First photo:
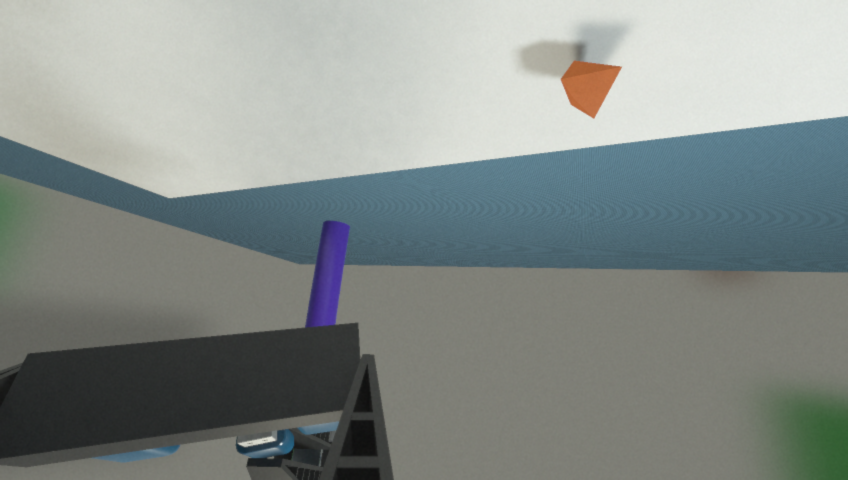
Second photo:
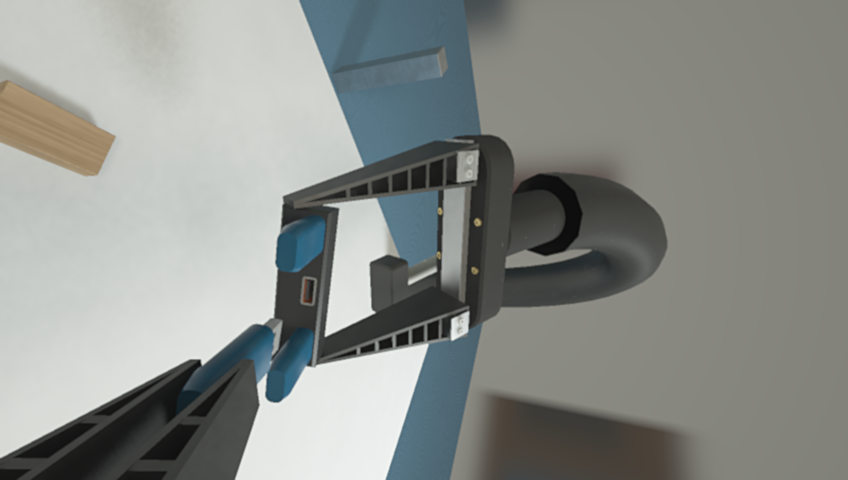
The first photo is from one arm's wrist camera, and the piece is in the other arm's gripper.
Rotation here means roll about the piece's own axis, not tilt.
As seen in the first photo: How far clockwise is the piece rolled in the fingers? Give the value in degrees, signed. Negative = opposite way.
-13
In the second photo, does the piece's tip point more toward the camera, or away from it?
Away
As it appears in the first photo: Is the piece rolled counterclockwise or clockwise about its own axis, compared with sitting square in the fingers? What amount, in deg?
13 deg counterclockwise
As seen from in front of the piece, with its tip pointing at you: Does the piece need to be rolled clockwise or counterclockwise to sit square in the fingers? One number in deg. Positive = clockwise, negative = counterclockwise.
13
